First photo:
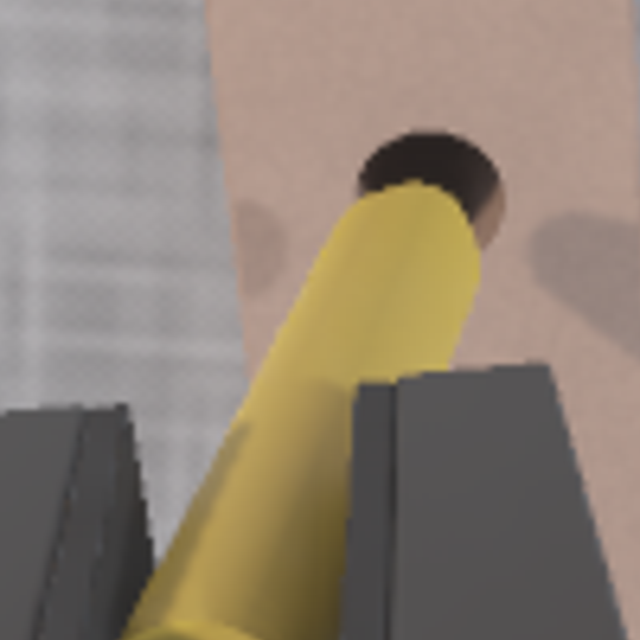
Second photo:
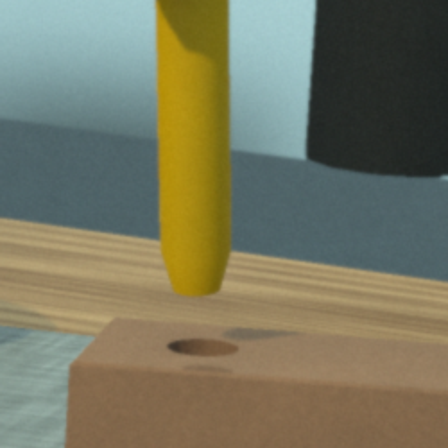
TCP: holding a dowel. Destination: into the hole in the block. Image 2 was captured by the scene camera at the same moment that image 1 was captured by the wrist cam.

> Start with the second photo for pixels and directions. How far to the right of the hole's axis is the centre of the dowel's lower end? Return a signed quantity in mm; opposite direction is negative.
-1.1
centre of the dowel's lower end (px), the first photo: (417, 232)
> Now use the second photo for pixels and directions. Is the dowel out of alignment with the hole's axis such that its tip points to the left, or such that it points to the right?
right
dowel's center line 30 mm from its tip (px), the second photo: (192, 34)
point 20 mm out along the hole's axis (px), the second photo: (214, 178)
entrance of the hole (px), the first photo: (429, 201)
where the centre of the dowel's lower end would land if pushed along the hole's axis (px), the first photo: (418, 183)
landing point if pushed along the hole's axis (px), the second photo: (192, 347)
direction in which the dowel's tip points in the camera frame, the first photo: [0.07, -0.43, 0.90]
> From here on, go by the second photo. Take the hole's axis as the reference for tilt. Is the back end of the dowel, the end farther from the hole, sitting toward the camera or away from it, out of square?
Toward the camera
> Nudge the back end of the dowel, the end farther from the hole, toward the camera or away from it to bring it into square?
Away from it
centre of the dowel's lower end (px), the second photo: (196, 288)
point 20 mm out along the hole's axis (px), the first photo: (428, 351)
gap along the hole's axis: 7.1 mm
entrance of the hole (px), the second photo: (203, 347)
